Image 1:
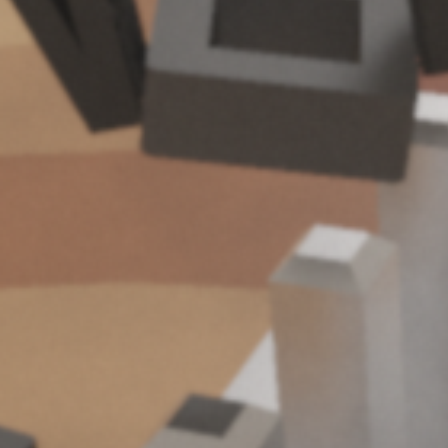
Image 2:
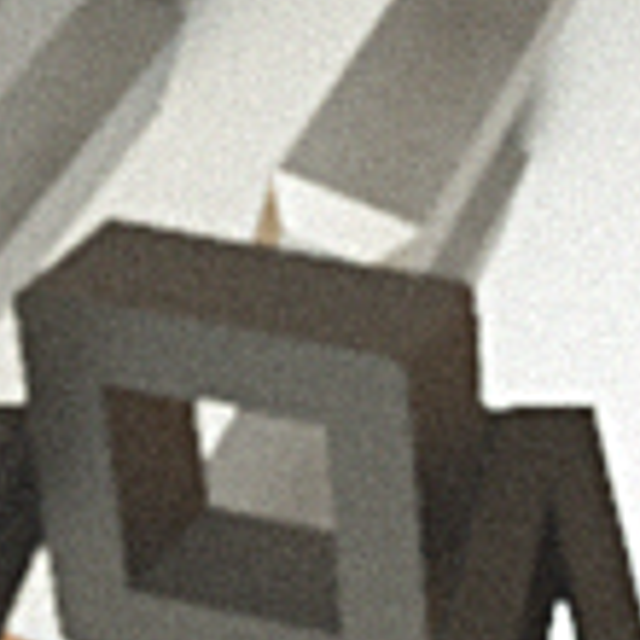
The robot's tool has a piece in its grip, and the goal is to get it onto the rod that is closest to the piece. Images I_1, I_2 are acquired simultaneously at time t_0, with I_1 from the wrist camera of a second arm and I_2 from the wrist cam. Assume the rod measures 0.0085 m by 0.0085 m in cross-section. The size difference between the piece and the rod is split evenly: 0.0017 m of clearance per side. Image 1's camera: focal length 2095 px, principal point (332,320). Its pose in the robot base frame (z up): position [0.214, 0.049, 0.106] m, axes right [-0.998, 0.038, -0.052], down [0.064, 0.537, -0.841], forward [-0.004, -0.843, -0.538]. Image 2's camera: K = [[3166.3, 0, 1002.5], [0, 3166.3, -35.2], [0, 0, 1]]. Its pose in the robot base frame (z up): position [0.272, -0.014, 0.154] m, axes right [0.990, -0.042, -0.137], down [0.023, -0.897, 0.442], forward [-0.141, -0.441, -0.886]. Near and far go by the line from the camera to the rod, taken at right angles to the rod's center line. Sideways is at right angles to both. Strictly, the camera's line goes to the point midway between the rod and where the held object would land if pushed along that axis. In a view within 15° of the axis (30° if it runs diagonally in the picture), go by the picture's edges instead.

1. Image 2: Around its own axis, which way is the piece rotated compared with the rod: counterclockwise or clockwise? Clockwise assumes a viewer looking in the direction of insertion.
counterclockwise
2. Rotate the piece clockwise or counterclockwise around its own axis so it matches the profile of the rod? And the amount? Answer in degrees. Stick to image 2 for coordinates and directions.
clockwise, 21 degrees
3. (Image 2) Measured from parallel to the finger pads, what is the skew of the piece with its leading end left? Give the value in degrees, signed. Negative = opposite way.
-18
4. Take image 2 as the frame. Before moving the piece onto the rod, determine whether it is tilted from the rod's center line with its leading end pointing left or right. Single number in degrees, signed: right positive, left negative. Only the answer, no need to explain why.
10
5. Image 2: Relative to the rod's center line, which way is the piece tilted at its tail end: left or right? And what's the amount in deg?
left, 10 degrees
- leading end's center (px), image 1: (276,106)
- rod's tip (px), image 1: (332,243)
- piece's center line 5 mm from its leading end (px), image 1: (283,51)
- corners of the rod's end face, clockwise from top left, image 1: (316,225), (368,233), (348,261), (295,253)
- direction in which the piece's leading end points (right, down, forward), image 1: [-0.12, 0.81, 0.57]
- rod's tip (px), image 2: (315,280)
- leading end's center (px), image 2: (304,426)
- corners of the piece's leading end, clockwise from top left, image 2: (99,210), (482,278), (505,638), (142,561)
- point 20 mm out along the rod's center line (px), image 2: (176,505)
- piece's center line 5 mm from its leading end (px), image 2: (252,480)
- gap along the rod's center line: 13 mm
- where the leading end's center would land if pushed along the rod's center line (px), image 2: (385,287)
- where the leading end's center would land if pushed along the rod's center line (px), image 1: (286,244)
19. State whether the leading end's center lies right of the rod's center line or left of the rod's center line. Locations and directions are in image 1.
left
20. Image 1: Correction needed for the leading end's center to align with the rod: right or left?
right
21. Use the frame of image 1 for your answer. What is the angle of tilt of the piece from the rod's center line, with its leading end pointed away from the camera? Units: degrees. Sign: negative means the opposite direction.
3
